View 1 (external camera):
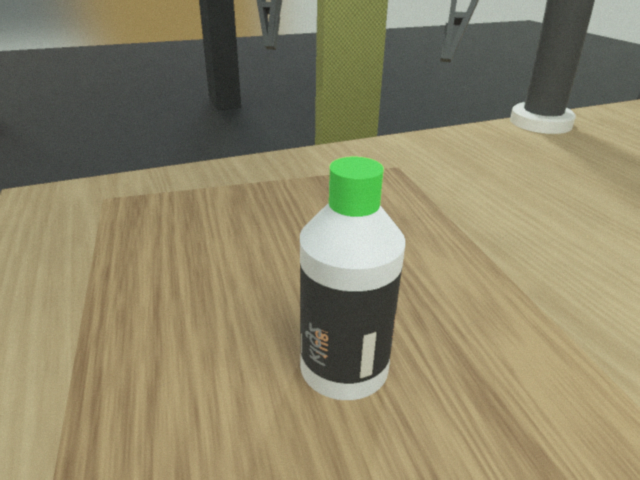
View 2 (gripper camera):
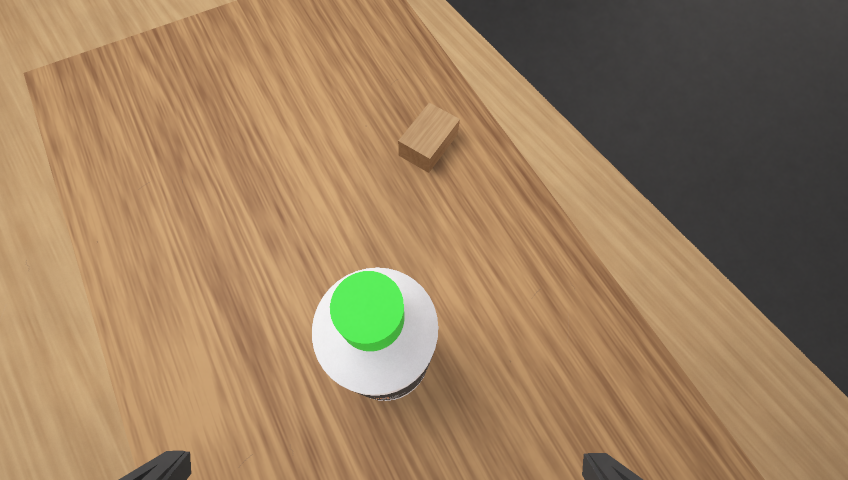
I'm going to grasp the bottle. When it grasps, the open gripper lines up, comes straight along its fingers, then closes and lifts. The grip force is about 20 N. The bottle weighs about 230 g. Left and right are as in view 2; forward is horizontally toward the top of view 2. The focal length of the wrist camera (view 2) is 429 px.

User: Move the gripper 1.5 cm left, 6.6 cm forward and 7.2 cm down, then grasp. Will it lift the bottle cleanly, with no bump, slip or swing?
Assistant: Yes.

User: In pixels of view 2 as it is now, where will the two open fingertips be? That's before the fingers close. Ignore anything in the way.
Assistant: (262, 279) and (470, 283)

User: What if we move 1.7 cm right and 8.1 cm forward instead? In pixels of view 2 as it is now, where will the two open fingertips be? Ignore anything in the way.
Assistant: (301, 166) and (600, 173)

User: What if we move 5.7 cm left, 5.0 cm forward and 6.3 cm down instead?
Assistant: (147, 310) and (374, 313)

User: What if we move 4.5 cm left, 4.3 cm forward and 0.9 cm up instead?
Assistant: (27, 275) and (400, 281)

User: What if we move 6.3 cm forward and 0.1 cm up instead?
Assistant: (233, 217) and (554, 223)

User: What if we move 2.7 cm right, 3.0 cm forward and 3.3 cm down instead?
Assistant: (339, 349) and (613, 352)

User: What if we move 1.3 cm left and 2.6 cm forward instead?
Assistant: (160, 348) and (519, 352)

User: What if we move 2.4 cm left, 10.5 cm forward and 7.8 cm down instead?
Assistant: (260, 207) and (447, 211)

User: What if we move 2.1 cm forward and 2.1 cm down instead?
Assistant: (239, 375) and (547, 378)
